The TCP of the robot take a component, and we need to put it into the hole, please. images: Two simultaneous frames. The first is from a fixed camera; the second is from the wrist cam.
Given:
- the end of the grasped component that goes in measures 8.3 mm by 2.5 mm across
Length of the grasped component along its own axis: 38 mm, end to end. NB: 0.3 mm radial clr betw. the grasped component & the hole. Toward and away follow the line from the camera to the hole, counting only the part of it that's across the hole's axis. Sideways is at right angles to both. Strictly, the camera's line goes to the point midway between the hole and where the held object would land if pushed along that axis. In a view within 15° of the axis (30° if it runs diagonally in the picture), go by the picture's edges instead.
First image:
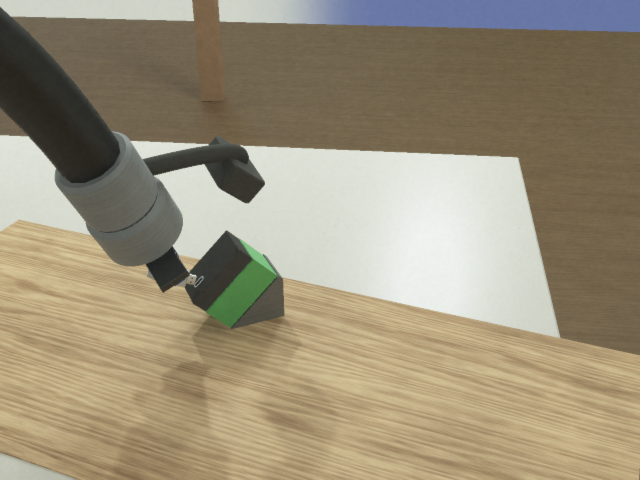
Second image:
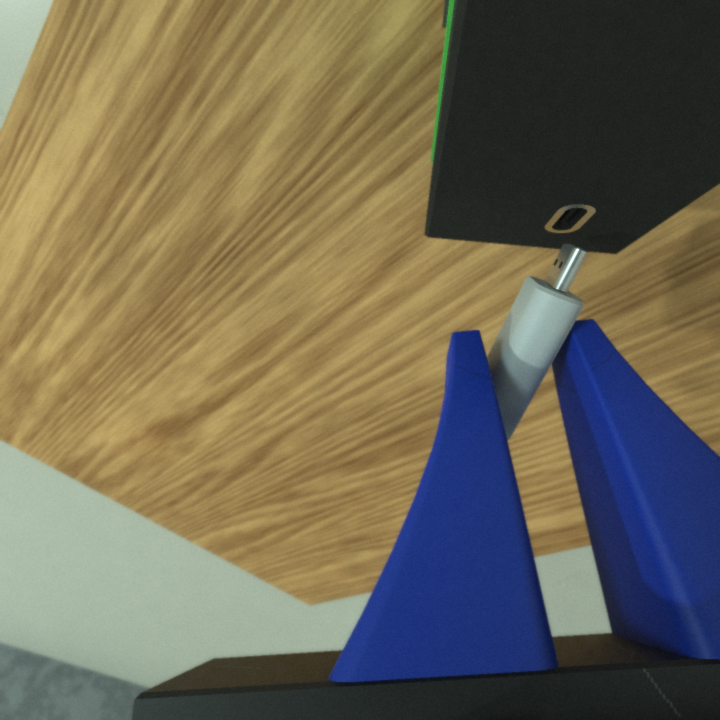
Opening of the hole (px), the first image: (198, 281)
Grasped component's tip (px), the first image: (195, 280)
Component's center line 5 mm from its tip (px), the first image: (189, 279)
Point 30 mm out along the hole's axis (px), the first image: (171, 264)
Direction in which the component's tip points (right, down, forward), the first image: [0.93, 0.25, 0.28]
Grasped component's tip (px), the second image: (576, 246)
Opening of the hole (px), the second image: (568, 219)
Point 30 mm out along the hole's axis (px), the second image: (551, 408)
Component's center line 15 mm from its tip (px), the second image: (531, 331)
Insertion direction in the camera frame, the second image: [0.12, -0.99, 0.08]
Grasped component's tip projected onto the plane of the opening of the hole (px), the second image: (578, 221)
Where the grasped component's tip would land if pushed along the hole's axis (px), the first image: (199, 283)

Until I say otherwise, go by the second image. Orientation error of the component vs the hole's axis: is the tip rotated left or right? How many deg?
22° right

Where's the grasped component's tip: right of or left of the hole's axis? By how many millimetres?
1.4 mm right

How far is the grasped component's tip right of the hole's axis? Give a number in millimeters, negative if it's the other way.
1.4

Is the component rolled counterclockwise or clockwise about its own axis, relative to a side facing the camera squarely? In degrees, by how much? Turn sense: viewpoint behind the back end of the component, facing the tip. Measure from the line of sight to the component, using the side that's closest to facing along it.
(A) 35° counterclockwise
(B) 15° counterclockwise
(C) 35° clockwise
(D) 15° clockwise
D

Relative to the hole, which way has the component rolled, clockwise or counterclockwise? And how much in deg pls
0°

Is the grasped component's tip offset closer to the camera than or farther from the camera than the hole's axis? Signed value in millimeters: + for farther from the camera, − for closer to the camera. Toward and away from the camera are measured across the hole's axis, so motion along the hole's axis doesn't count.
0.8

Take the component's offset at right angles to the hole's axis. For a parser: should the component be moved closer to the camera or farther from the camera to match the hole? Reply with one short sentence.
It should be moved closer to the camera.

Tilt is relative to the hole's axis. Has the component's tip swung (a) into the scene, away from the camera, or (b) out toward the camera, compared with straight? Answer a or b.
b

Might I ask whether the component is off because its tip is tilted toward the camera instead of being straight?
Yes

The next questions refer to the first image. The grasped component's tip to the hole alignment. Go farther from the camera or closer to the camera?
Farther

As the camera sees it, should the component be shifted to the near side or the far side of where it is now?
the far side
